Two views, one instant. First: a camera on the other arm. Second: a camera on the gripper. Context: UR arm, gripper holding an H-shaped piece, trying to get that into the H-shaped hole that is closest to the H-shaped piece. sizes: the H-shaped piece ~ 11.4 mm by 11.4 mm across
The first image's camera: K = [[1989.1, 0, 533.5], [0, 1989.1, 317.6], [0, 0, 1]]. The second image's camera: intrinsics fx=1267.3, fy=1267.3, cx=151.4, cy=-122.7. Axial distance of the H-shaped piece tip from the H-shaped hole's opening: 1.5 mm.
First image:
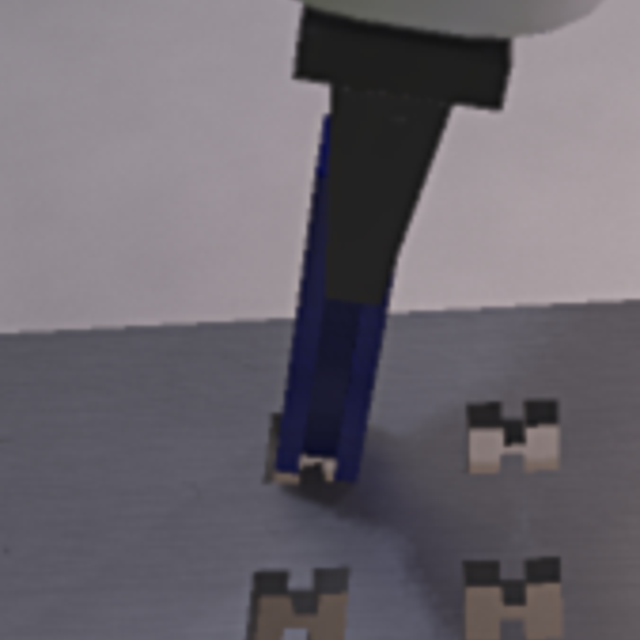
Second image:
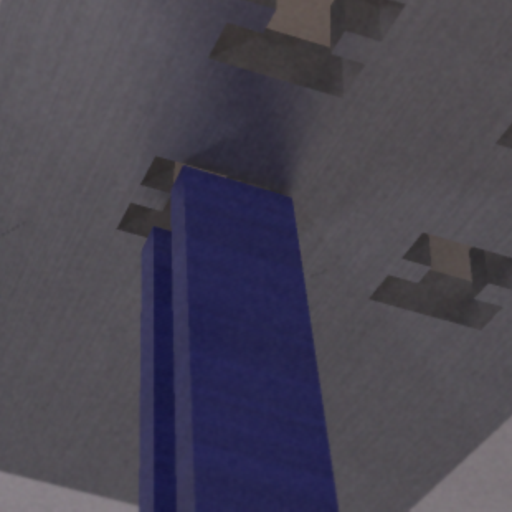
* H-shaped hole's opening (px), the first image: x=313, y=445
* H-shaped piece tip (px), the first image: x=319, y=447
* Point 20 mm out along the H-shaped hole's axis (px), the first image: x=290, y=348
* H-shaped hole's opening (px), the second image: x=196, y=211
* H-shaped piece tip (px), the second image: x=215, y=221
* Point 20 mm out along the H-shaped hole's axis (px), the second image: x=181, y=400
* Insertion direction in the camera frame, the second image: [0.10, -0.63, 0.77]
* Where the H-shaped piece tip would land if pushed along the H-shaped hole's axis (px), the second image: x=216, y=208
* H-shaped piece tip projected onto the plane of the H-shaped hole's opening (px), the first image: x=321, y=454
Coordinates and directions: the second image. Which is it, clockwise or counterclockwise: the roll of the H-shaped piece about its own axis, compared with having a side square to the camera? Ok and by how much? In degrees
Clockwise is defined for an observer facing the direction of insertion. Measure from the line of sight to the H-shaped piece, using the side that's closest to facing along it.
Clockwise, 24.9°
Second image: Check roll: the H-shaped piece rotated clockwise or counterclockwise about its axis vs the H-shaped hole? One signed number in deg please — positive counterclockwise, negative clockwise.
-2.0
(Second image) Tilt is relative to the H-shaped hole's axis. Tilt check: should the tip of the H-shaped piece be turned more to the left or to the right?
right
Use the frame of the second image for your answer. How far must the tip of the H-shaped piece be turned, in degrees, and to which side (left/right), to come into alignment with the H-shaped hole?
5.2 degrees, right
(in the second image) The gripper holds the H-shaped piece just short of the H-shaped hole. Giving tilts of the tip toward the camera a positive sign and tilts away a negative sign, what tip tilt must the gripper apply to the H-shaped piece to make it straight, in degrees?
+13.4°
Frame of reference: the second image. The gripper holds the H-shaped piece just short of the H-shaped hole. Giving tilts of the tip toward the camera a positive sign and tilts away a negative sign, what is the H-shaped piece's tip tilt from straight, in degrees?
-13.4°
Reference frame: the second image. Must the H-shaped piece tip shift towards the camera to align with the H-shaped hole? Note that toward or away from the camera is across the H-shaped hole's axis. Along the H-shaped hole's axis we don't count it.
No
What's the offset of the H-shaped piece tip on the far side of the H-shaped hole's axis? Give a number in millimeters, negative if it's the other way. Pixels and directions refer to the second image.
-1
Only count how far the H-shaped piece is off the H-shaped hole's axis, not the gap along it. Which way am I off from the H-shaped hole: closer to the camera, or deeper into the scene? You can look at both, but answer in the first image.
Closer to the camera.
